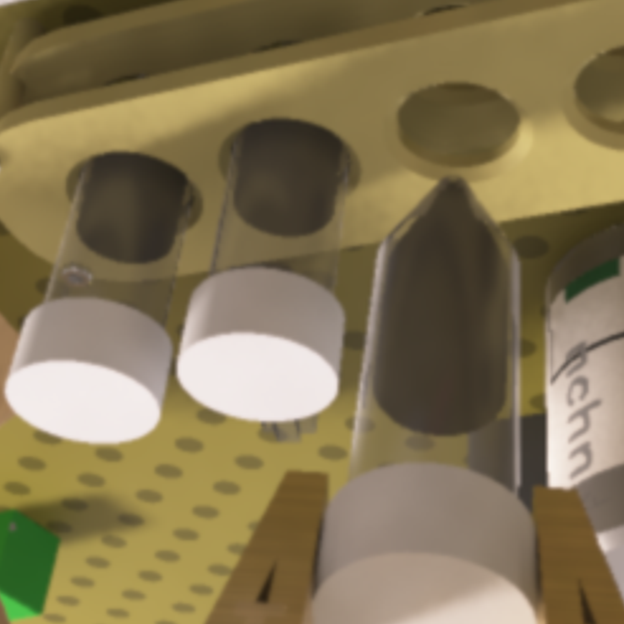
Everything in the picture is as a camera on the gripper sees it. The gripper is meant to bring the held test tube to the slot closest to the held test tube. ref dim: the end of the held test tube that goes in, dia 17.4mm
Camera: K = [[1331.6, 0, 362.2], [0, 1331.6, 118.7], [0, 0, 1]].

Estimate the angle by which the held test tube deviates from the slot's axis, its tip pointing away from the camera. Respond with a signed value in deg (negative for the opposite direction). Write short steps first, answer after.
If it were straight, the held test tube would be seen about 50° from end-on
It's seen about 38° from end-on
Its rear end leans 50 - 38 = 12° towards the camera, so its tip points away from the camera
So: 12

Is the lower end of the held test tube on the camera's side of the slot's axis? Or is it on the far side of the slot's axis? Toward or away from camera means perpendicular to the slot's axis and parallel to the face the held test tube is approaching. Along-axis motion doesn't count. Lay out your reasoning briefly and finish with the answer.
Tip at [453, 188], slot at [457, 134]
Gap along the axis ≈ 13.7 mm
Pushed straight in, it lands at [456, 112]
Its miss has a component of 22.2 px towards the camera
Scale that way ≈ 4.85 px/mm
Offset = 22.2 / 4.85 = 4.6 mm
So: camera's side
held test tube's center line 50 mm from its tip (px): [431, 494]
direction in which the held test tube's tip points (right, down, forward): [0.10, -0.58, 0.81]
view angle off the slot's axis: 48 degrees
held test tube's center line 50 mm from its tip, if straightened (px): [438, 548]
